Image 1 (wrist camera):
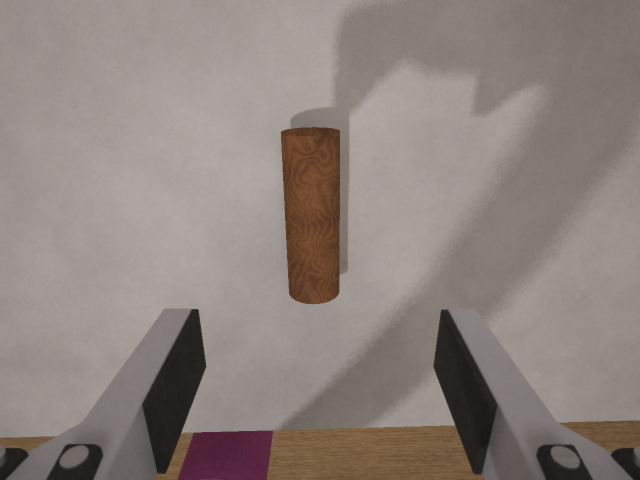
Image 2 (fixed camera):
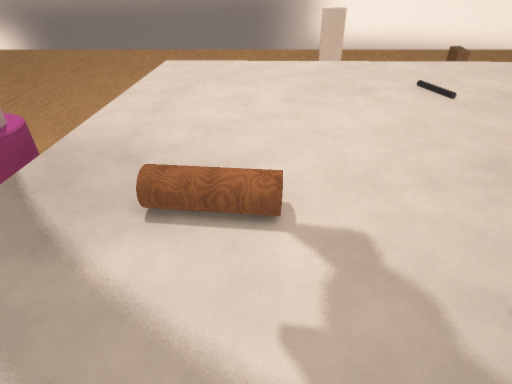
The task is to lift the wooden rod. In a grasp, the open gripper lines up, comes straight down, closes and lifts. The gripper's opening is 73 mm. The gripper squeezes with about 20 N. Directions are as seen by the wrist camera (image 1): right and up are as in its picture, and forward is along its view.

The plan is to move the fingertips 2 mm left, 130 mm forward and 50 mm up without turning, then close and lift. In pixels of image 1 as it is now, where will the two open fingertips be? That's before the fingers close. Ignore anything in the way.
(258, 210) and (374, 210)

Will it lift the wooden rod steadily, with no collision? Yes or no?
No

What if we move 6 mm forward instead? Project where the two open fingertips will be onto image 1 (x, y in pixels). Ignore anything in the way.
(209, 333) and (432, 334)

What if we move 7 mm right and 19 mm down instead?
(226, 400) and (459, 400)

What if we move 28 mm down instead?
(203, 427) and (436, 427)

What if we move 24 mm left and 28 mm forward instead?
(161, 320) and (352, 320)

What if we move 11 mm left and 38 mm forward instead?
(203, 315) and (383, 315)

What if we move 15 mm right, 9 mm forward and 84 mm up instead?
(256, 81) and (474, 81)

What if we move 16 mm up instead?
(203, 286) and (436, 286)
